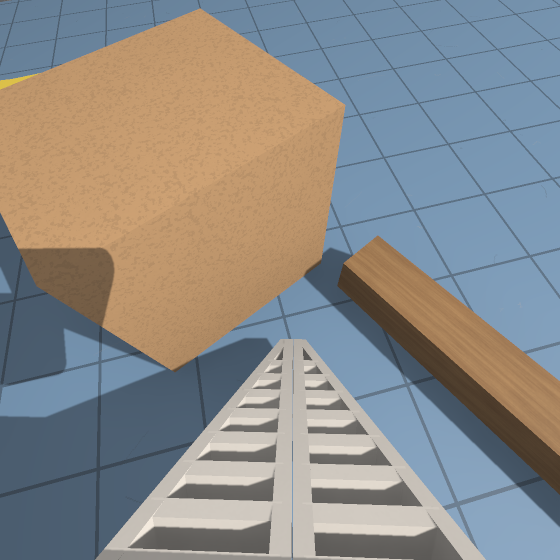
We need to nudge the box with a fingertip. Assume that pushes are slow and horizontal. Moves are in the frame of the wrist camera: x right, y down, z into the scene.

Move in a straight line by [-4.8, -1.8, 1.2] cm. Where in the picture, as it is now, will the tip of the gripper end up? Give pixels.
[181, 304]

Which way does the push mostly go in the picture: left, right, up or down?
left

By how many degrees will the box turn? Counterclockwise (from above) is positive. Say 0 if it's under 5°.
-21
